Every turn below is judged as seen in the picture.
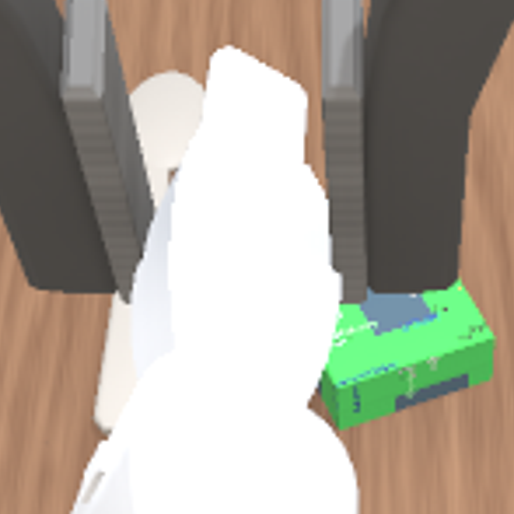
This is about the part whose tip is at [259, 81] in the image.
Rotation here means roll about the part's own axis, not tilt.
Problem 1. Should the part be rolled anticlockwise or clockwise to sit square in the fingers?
anticlockwise
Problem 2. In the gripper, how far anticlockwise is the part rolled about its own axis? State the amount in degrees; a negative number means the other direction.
-30
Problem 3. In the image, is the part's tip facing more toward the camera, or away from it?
away
